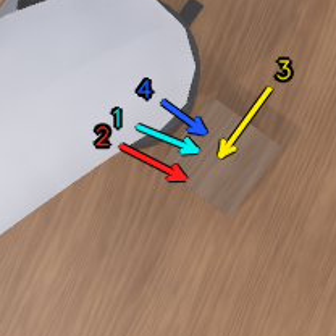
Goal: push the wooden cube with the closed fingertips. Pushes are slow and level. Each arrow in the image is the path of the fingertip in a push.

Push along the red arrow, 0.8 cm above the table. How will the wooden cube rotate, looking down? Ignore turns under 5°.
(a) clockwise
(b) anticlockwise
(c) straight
b
